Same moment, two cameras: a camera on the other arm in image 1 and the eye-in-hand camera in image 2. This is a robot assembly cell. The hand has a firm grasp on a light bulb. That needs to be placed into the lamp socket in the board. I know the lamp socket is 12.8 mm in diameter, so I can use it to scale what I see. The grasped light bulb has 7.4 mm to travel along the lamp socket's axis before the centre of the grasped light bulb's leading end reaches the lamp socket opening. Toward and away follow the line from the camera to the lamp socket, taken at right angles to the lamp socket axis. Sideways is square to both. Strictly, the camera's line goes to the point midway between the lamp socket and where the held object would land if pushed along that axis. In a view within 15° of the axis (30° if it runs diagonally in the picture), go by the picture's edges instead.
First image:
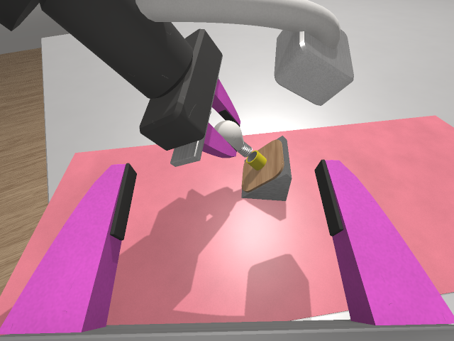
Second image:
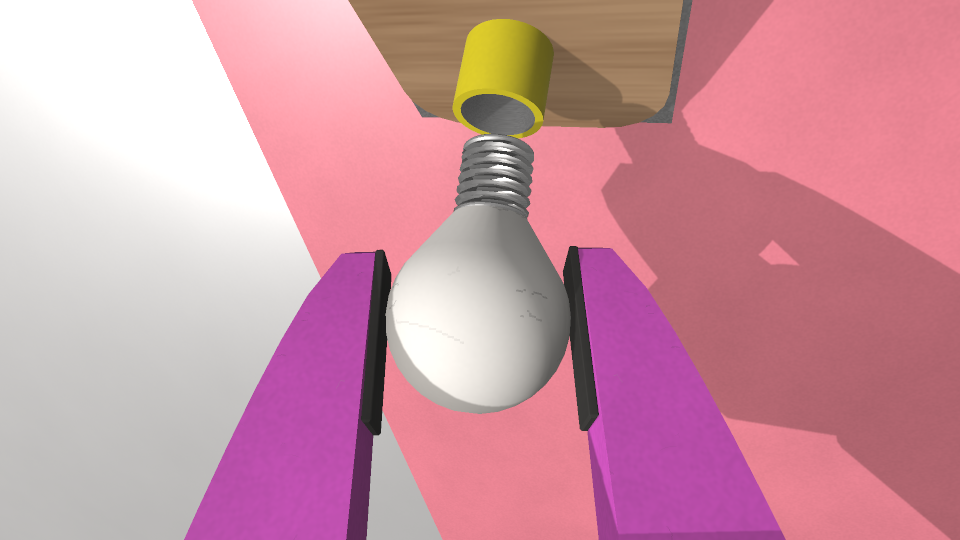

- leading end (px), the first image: (248, 152)
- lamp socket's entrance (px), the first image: (251, 156)
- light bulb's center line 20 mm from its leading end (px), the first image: (233, 140)
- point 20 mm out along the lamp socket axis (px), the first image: (237, 144)
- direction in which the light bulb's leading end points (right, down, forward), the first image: [0.73, 0.51, 0.45]
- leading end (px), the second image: (498, 150)
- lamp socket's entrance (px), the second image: (497, 115)
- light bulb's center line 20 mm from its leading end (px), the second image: (484, 268)
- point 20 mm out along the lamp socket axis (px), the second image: (477, 225)
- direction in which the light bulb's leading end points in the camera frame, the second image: [0.12, -0.96, 0.24]
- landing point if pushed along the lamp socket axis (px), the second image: (506, 110)
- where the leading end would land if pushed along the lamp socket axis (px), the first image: (253, 156)

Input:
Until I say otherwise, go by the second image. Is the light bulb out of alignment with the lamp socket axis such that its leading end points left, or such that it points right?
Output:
left

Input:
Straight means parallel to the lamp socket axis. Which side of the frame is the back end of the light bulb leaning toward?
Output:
Right

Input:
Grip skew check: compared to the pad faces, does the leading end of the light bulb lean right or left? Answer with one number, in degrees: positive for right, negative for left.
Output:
8

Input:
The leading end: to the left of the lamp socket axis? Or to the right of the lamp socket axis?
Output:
right

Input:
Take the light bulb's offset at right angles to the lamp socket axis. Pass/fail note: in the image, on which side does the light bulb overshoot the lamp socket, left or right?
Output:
Right

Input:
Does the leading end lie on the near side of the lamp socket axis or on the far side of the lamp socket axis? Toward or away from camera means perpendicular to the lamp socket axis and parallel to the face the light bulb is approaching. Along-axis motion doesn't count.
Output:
near side

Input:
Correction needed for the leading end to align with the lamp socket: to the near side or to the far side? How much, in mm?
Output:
far side, 2 mm

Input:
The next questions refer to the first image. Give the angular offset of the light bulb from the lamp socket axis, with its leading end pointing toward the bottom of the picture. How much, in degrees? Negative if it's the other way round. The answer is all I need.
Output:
-2

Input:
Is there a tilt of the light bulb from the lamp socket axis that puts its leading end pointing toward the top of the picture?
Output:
yes
